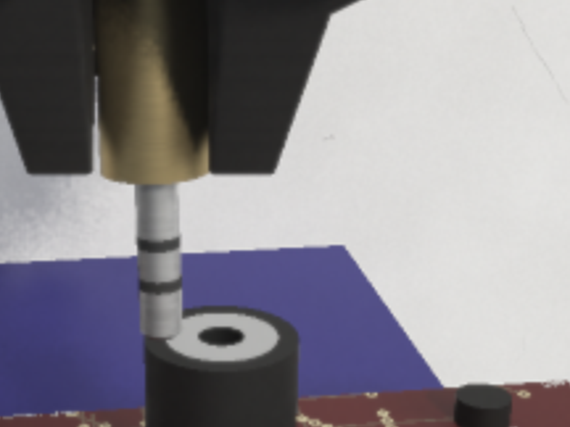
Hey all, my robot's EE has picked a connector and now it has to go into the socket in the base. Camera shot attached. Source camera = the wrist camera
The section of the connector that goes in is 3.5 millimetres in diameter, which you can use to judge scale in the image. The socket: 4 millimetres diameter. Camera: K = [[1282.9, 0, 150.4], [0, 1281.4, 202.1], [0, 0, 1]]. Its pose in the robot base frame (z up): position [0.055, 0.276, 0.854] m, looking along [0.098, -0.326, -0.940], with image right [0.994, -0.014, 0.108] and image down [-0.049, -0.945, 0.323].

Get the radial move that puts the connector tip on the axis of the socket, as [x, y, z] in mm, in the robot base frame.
[5.5, 0.0, -3.4]
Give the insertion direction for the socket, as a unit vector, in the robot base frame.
[0.00, -1.00, 0.00]
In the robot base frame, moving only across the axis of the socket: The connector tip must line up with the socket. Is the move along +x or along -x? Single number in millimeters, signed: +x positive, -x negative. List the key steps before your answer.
Move right ≈ 5.0 mm, along [0.99, 0.00, 0.14]
Move farther from the camera ≈ 4.1 mm, along [0.14, 0.00, -0.99]
x: 5.0 × 0.99 + 4.1 × 0.14 = 5.5 mm
=> 5.5
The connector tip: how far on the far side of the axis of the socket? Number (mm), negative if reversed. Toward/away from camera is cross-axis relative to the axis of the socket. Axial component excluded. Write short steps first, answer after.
Tip at [161, 335], socket at [221, 336]
Gap along the axis ≈ 2.1 mm
Pushed straight in, it lands at [162, 357]
Its miss has a component of 21.2 px closer to the camera
Scale that way ≈ 5.15 px/mm
Offset = 21.2 / 5.15 = 4.1 mm
=> -4.1
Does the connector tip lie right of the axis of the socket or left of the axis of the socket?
left
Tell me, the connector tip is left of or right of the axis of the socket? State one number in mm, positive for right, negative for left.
-5.0
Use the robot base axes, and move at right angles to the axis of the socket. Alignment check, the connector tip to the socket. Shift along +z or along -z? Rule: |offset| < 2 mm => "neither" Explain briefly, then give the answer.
Move right ≈ 5.0 mm, along [0.99, 0.00, 0.14]
Move farther from the camera ≈ 4.1 mm, along [0.14, 0.00, -0.99]
z: 5.0 × 0.14 + 4.1 × -0.99 = -3.4 mm
=> -z
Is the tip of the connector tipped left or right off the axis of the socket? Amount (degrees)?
1° right
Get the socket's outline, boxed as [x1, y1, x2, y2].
[197, 326, 244, 346]
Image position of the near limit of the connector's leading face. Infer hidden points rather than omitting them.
[161, 340]
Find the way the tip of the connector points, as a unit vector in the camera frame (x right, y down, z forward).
[0.04, 0.96, 0.28]
